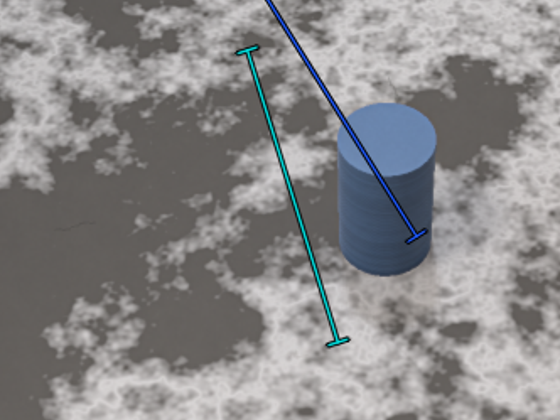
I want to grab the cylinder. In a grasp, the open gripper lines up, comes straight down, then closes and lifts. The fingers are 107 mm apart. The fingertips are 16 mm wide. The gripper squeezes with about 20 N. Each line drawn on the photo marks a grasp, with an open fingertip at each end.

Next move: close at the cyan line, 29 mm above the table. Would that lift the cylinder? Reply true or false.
false
